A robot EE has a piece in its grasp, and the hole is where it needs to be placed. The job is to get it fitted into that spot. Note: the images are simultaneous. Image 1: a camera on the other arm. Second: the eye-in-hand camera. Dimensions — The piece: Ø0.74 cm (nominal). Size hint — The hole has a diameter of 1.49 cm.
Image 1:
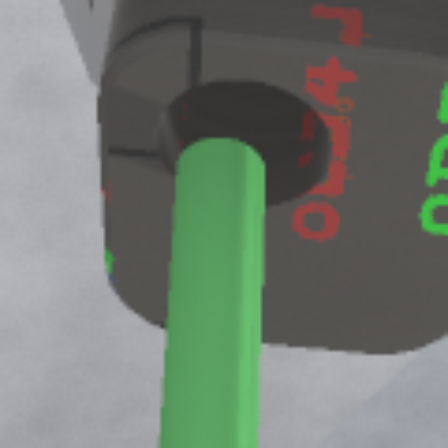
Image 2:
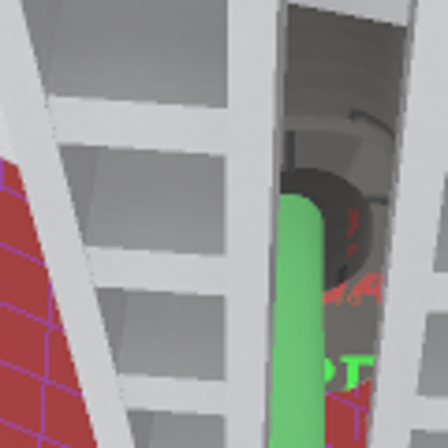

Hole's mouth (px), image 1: [243, 146]
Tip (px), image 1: [221, 170]
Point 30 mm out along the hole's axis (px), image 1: [208, 442]
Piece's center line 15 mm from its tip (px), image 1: [214, 307]
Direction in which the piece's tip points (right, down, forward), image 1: [0.01, -0.85, 0.53]
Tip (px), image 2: [287, 224]
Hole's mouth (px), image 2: [306, 232]
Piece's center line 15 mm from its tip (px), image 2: [288, 339]
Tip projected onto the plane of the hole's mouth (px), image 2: [288, 217]
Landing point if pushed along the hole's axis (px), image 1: [222, 161]

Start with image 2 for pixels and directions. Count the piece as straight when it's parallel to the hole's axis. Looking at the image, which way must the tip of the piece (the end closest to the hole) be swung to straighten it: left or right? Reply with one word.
right

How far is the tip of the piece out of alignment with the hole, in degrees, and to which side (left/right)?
2 degrees, left

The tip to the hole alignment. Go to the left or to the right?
Right

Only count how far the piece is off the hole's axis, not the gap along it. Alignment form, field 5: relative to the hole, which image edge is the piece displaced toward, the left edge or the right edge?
Left edge

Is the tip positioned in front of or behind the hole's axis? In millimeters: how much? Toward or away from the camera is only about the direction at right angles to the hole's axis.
1.8 mm in front

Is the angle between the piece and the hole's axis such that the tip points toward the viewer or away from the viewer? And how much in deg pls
4° toward

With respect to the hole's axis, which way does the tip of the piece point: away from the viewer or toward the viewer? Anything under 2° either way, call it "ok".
Toward

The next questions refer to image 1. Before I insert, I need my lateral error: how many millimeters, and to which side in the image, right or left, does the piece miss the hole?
1.6 mm, left
